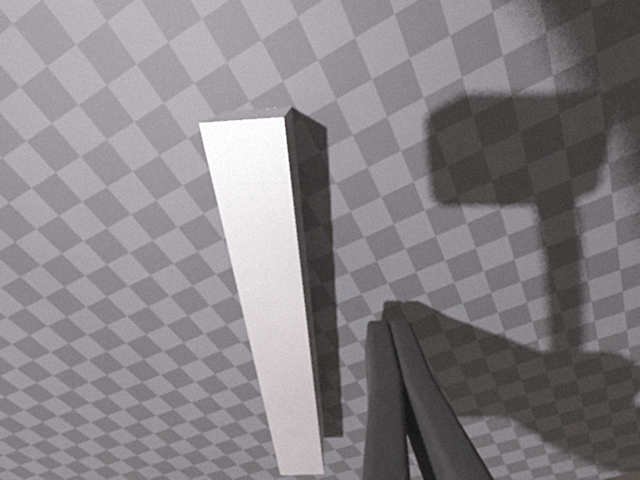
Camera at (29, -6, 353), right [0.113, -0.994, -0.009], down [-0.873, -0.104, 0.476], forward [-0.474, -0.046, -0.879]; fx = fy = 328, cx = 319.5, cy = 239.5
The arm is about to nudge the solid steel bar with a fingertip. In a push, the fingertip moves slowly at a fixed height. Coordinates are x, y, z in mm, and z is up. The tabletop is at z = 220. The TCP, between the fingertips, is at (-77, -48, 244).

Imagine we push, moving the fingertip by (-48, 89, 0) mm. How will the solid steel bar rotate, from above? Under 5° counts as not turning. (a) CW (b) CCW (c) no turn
a

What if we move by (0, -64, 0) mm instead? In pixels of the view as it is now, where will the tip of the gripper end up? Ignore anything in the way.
(522, 350)

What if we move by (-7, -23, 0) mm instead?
(433, 353)

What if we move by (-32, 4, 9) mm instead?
(367, 401)

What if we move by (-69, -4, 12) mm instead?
(371, 451)
